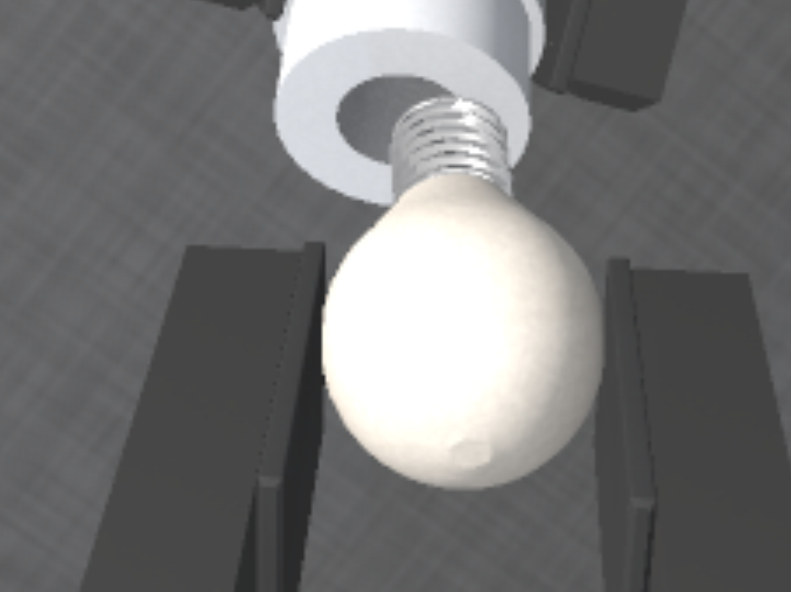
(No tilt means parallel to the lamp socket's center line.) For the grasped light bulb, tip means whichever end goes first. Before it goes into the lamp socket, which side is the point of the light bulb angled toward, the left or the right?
It's angled toward the left.
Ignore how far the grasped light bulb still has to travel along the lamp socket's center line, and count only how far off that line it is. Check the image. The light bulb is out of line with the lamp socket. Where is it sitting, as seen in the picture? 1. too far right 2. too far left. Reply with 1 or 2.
1
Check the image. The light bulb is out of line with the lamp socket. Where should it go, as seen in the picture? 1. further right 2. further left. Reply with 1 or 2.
2
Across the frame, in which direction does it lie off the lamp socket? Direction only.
right
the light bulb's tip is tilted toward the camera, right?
no
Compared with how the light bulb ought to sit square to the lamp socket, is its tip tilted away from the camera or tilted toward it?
Away from the camera
